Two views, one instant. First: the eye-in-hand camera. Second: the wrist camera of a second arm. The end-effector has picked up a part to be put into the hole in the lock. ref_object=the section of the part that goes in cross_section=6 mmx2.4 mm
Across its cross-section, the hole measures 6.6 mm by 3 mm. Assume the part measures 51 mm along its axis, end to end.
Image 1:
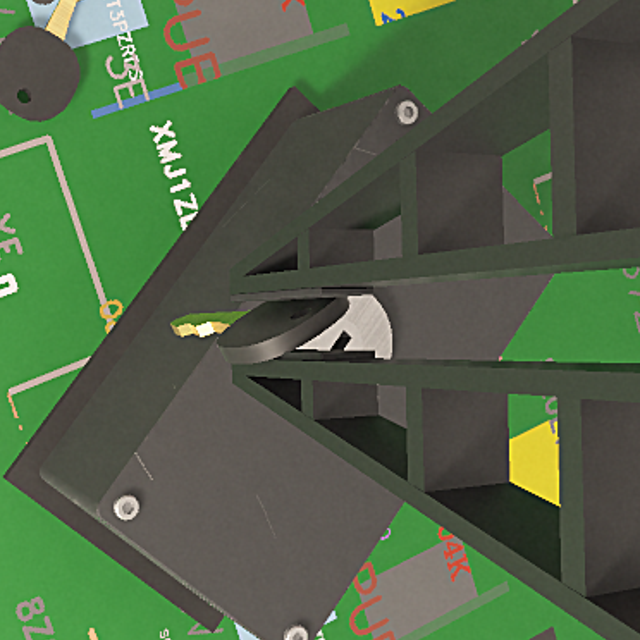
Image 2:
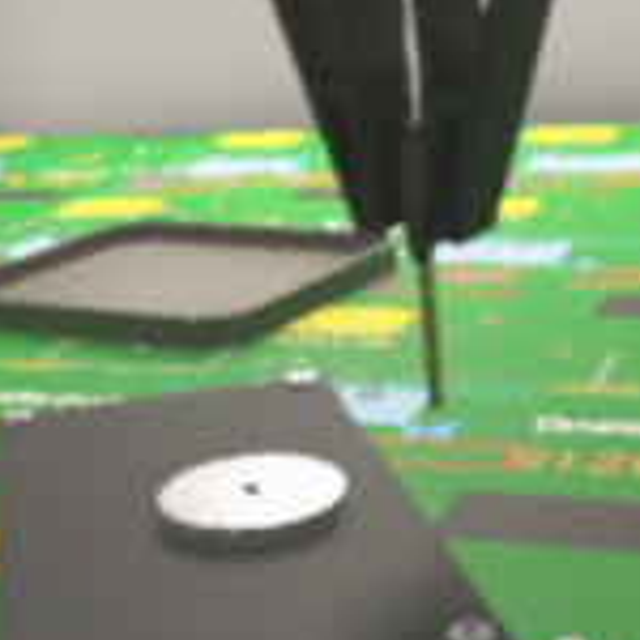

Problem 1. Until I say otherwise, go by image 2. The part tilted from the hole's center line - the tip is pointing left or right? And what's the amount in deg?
Right, 1.4 degrees
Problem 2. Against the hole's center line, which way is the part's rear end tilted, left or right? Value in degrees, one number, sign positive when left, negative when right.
1.4
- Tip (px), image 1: (175, 325)
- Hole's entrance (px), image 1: (340, 344)
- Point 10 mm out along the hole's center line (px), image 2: (245, 429)
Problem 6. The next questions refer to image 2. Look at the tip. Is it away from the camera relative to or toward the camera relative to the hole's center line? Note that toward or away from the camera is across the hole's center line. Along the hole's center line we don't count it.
Away
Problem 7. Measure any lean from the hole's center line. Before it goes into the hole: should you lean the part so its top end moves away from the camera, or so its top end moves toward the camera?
away
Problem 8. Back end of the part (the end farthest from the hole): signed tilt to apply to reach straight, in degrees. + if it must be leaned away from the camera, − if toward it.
5.7°
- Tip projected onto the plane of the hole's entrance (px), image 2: (437, 415)
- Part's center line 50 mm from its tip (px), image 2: (416, 124)
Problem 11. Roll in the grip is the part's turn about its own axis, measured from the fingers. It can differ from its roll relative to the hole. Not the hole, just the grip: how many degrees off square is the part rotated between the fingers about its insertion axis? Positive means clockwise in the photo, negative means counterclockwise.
-29.3°
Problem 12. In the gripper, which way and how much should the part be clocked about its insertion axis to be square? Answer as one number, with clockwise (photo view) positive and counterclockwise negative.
29.3°
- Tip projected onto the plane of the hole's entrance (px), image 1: (173, 325)
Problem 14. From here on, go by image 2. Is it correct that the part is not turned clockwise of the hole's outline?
No
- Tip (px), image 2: (437, 408)
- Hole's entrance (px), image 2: (251, 489)
